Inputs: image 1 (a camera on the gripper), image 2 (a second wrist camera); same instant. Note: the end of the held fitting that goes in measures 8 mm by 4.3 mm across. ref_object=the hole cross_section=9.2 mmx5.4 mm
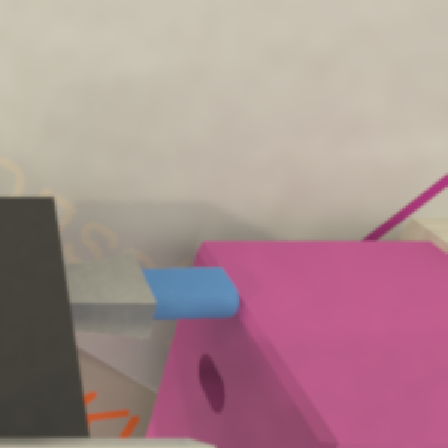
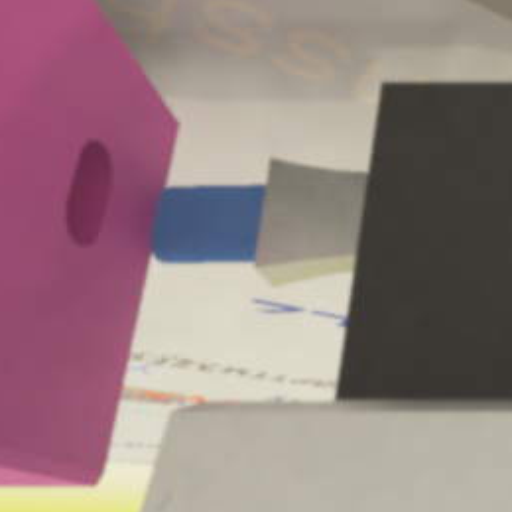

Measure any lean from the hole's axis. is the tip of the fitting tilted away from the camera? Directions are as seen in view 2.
yes

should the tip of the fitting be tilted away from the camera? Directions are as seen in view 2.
no

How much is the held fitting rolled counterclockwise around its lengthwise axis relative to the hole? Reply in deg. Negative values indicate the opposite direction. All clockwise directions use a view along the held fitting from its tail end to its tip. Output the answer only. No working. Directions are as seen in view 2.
0.7

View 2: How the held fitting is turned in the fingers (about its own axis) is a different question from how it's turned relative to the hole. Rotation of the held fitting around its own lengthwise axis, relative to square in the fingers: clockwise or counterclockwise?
Counterclockwise

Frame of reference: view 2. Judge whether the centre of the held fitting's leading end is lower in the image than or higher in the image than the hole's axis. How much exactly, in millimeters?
Lower, 3 mm

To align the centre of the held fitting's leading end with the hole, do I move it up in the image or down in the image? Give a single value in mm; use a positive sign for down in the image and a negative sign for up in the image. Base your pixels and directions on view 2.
-3

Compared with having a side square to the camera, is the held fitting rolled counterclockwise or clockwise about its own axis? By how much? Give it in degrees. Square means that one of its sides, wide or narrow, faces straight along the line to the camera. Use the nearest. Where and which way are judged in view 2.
Clockwise, 24.7 degrees

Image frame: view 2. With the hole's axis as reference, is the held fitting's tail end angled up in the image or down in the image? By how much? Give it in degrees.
Up, 0.9 degrees

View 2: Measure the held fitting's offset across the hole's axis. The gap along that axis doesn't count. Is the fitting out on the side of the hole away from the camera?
Yes

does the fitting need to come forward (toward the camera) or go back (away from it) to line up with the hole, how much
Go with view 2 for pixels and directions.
forward, 13 mm

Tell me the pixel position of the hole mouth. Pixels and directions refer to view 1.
(210, 382)

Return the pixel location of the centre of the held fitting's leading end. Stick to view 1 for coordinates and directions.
(225, 291)

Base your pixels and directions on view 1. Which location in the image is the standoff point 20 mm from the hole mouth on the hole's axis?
(63, 382)

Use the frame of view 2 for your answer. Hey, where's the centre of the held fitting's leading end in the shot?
(164, 224)

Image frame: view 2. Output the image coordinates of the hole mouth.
(90, 192)

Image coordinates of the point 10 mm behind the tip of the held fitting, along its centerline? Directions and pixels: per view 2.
(264, 222)

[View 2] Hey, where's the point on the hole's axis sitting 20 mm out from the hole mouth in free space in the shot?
(336, 192)

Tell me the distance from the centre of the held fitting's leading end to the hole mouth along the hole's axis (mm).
0 mm

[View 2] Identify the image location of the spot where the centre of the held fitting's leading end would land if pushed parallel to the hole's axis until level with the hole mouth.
(161, 224)

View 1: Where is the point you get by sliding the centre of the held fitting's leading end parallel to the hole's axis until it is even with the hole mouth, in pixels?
(227, 291)

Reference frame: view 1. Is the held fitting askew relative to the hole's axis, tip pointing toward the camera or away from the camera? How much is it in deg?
Toward, 1.4 degrees

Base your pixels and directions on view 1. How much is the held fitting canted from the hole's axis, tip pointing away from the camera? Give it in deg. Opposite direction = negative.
-1.4
